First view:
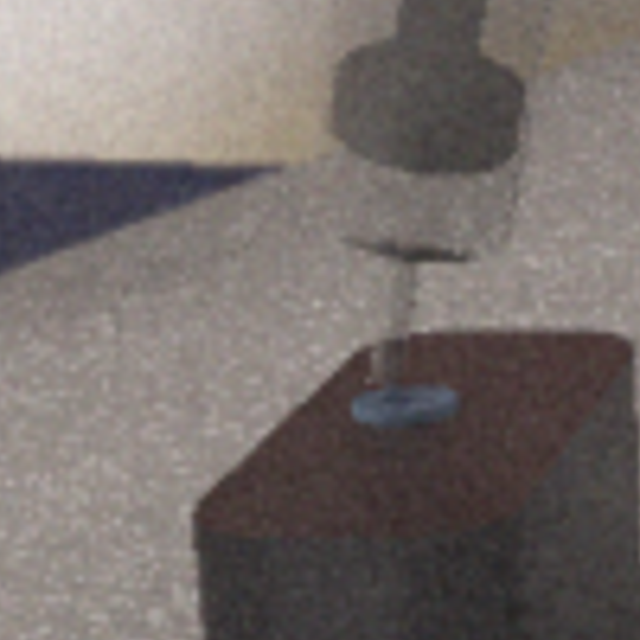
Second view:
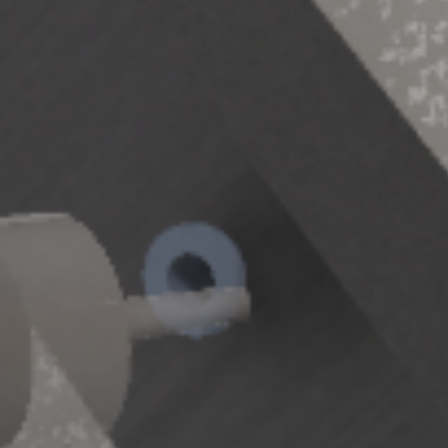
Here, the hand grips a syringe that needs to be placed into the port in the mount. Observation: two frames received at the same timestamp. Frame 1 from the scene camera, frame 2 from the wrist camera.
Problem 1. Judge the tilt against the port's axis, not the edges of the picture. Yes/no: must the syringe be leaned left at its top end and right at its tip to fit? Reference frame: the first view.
yes
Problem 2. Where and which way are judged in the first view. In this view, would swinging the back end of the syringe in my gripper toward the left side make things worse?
No
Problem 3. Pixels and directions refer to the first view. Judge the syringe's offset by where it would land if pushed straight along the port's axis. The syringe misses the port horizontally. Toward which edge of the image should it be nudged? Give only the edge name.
right
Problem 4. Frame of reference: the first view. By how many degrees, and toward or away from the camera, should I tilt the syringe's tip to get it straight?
17 degrees, toward the camera.
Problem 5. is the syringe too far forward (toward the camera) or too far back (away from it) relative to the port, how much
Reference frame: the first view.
too far back, 6.2 mm
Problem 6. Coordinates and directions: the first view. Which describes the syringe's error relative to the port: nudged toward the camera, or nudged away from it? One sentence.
It's nudged away from the camera.
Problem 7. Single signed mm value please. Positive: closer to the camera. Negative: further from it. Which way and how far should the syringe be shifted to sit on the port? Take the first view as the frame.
6.2
